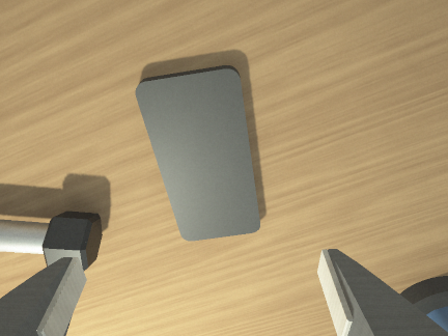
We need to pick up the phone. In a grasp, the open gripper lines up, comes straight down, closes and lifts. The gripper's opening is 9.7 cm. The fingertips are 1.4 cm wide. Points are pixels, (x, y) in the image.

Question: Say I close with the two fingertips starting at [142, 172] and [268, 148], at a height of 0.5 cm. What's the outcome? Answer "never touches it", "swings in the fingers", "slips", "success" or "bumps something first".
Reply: success
